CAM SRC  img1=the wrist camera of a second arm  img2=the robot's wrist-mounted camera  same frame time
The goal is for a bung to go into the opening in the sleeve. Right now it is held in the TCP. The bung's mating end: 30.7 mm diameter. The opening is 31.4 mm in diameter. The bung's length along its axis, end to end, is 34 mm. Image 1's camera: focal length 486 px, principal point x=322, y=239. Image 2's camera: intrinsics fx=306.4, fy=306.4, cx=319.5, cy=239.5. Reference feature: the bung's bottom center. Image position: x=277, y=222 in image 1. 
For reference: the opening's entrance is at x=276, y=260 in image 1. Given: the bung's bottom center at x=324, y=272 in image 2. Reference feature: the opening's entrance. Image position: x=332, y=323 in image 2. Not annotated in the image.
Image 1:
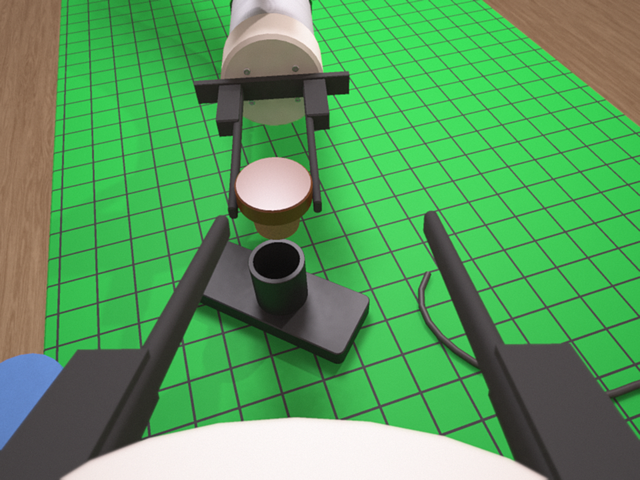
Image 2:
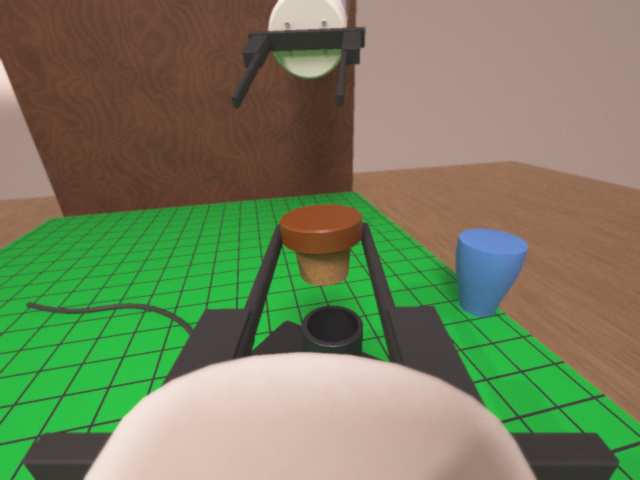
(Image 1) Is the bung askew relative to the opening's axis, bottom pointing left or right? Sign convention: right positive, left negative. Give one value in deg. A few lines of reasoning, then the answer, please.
Bottom at x=277, y=222
30 mm back along its center line: x=273, y=187
If it were straight, that would be at x=271, y=186
The difference has a component of 2.0 px right
At about 1.81 px/mm, that's 2.0 / 1.81 = 1.1 mm
Its top leans asin(1.1 / 30) = 2° that way, so its bottom points left
=> -2
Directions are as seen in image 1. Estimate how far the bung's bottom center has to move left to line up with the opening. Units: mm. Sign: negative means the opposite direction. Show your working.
Bottom at x=277, y=222, opening at x=276, y=260
Gap along the axis ≈ 36.2 mm
Pushed straight in, it lands at x=282, y=259
Its miss has a component of 6.3 px right
Scale that way ≈ 1.52 px/mm
Offset = 6.3 / 1.52 = 4.1 mm
=> 4.1
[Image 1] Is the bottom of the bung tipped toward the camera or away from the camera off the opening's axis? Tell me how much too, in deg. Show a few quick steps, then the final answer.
Bottom at x=277, y=222
30 mm back along its center line: x=273, y=187
If it were straight, that would be at x=271, y=186
The difference has a component of 1.3 px toward the camera
At about 1.24 px/mm, that's 1.3 / 1.24 = 1.0 mm
Its top leans asin(1.0 / 30) = 2° that way, so its bottom points away from the camera
=> 2° away
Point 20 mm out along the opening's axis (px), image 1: x=273, y=240
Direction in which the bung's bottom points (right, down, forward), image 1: [-0.01, 0.62, 0.78]
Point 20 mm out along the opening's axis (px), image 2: x=332, y=296
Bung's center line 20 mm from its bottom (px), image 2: x=322, y=240
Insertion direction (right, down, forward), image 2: [0.02, 0.91, 0.42]
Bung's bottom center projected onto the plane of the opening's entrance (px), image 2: x=325, y=323
